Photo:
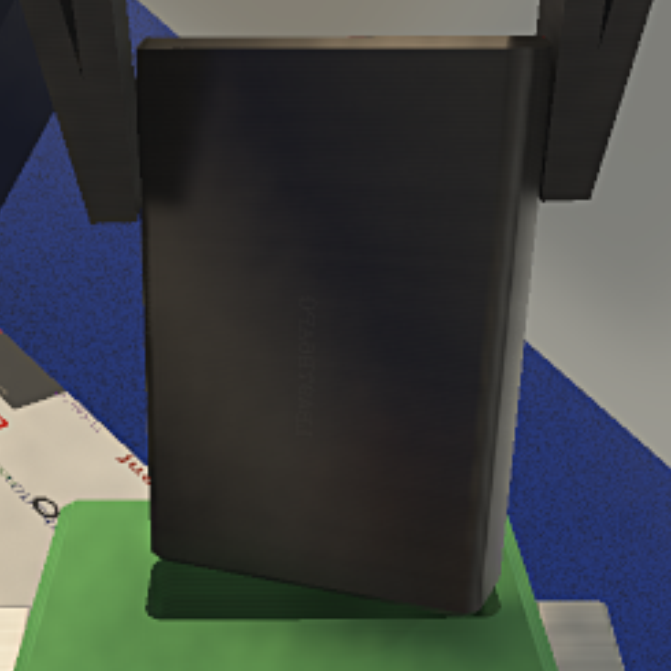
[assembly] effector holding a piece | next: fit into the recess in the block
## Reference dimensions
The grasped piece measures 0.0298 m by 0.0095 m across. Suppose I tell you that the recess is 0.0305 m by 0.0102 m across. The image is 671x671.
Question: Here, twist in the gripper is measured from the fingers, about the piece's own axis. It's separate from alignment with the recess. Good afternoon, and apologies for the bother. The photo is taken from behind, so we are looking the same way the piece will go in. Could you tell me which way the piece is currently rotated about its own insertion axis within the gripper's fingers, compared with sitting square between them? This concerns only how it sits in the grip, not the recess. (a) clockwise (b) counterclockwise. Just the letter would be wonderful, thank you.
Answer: a

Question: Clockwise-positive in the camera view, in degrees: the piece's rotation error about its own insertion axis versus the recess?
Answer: 23.1°

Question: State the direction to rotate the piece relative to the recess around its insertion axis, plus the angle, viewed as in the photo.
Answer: counterclockwise, 23.1°

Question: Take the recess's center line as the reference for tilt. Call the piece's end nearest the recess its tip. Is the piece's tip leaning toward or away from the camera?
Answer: It's leaning toward the camera.

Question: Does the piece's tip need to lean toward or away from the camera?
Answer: It needs to lean away from the camera.
